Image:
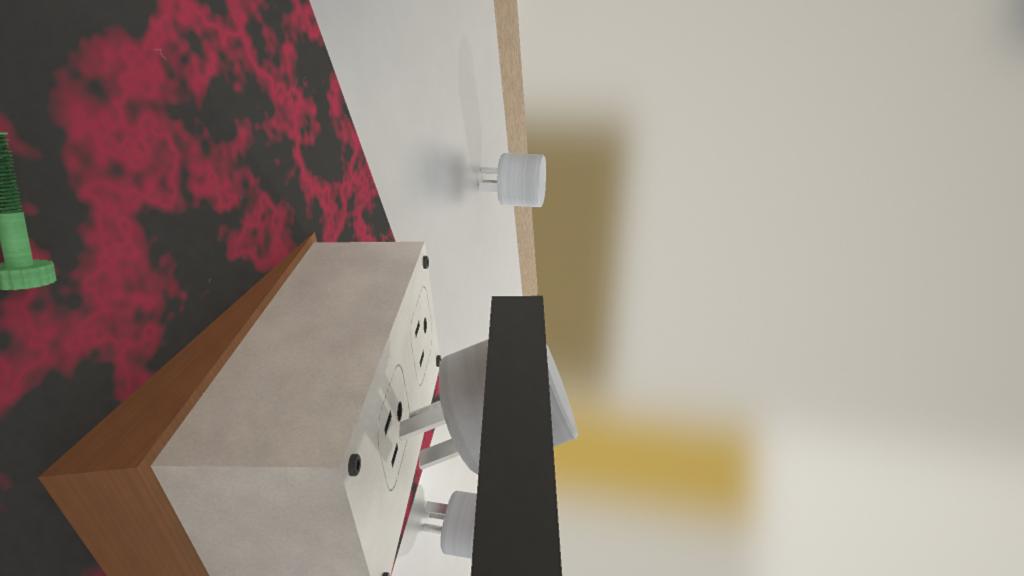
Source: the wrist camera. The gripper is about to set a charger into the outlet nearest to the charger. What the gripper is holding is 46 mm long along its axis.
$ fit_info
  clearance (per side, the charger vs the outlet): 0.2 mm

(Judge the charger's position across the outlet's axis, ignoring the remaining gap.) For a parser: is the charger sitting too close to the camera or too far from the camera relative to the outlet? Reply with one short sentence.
It is too far from the camera.

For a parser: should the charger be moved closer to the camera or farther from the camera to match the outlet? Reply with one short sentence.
It should be moved closer to the camera.

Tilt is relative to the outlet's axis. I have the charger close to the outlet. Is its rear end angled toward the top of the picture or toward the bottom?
Top

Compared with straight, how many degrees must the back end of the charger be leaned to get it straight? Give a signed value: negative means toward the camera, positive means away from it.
+7°

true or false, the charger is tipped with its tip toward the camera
false

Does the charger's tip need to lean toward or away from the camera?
It needs to lean toward the camera.

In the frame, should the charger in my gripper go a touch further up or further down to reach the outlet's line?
up

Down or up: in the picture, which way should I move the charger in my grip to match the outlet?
up
